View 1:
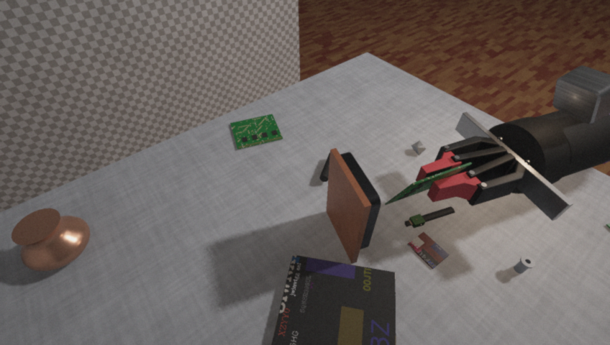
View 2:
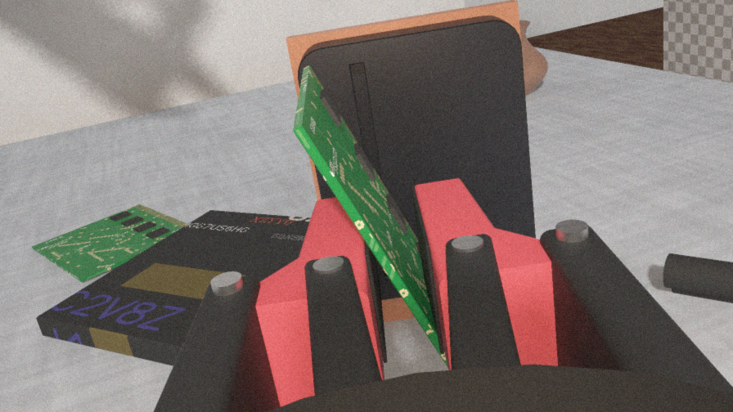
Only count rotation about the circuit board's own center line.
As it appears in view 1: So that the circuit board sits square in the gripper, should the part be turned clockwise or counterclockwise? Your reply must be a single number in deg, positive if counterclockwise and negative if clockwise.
22
